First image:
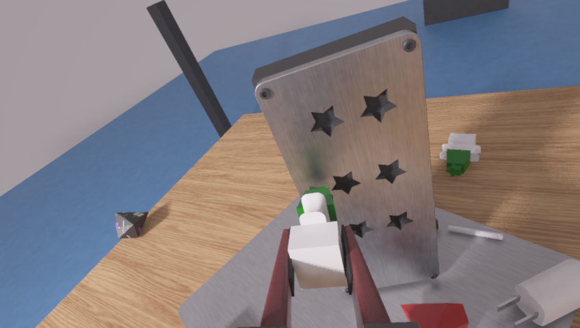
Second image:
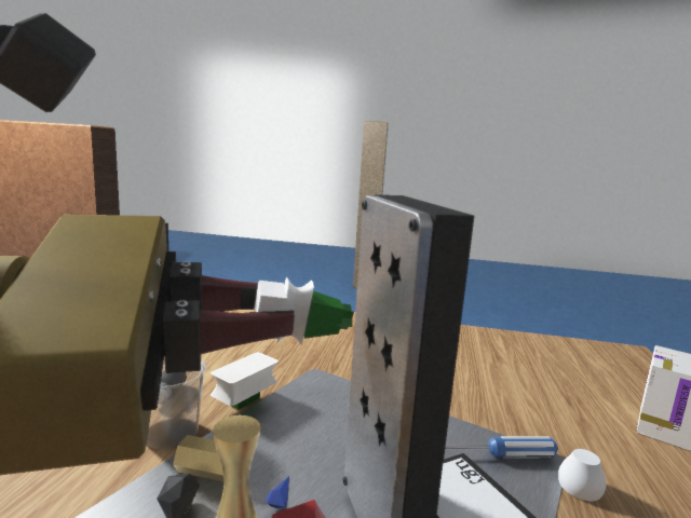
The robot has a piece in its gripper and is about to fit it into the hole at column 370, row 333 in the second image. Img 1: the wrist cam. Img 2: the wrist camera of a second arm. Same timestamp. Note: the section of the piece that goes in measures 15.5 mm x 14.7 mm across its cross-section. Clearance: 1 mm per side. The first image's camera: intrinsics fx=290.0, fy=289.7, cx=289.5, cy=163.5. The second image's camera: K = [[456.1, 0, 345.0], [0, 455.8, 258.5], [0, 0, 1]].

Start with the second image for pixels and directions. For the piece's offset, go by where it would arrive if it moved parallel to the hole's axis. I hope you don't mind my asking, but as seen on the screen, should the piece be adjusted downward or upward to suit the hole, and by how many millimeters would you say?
Downward, 9.7 mm
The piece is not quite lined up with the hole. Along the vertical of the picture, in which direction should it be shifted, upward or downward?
Downward
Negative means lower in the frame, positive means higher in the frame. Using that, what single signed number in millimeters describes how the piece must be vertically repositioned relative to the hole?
-9.7 mm
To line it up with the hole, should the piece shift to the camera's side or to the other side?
the camera's side
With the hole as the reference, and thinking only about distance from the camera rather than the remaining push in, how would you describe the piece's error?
Further from the camera than the target
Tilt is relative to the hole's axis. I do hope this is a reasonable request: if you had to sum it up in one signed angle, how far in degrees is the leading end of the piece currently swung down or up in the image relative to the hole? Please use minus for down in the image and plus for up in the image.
-8°
